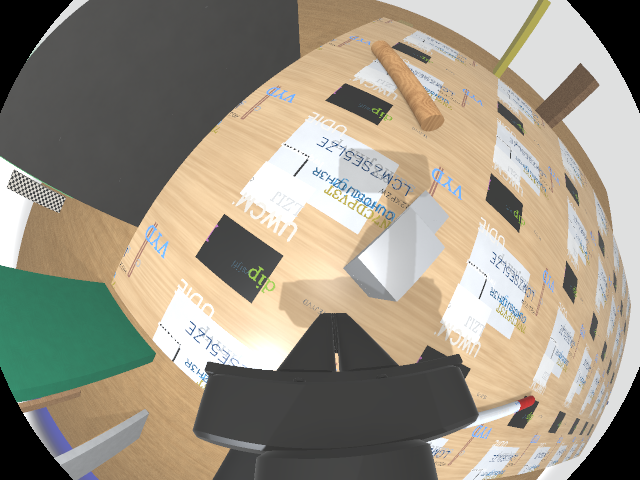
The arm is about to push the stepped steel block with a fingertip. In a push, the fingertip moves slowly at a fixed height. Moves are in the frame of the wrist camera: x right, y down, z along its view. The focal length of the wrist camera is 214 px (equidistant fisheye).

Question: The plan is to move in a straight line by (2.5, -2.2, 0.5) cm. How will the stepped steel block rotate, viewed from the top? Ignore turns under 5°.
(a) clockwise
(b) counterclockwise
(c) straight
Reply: c

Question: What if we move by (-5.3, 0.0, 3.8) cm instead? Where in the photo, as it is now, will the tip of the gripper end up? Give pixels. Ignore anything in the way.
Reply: (261, 296)

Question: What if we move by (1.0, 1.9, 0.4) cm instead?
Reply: (348, 339)

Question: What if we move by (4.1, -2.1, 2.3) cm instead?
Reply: (389, 272)

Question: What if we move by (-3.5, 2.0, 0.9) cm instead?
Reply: (278, 336)

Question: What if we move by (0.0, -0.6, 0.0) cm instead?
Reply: (333, 304)

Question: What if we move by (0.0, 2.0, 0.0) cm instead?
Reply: (332, 344)

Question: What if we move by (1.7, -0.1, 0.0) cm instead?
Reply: (362, 312)

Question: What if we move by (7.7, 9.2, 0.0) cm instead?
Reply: (424, 408)
